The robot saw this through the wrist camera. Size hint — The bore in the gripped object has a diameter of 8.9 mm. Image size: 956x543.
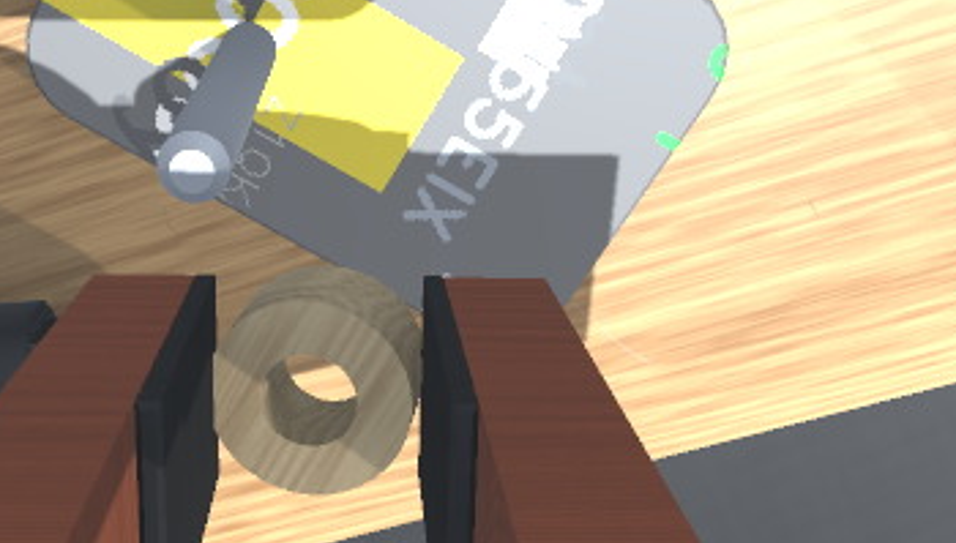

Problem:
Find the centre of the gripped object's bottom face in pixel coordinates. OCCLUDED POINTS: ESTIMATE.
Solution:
(330, 358)
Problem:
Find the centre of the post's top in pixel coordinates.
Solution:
(191, 171)
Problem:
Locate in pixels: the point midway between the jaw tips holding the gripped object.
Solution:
(319, 376)
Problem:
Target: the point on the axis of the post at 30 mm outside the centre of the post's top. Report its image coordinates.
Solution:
(139, 282)
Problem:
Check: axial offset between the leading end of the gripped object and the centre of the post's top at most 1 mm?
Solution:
no
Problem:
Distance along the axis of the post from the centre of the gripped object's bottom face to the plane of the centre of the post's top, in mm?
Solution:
11.6 mm
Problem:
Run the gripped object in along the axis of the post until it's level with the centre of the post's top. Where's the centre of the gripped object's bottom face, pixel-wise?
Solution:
(336, 311)
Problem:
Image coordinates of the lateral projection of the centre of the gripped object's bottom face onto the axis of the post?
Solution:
(173, 209)
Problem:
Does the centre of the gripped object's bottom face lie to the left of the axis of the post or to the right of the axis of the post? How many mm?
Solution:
17.9 mm right
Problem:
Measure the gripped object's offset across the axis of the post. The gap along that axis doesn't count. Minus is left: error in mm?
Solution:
17.9 mm
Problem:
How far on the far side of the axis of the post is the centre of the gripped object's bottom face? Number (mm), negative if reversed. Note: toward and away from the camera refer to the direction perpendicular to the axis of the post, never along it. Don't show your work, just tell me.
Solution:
+10.2
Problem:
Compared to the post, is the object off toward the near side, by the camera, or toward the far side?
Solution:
Toward the far side, 10.2 mm.
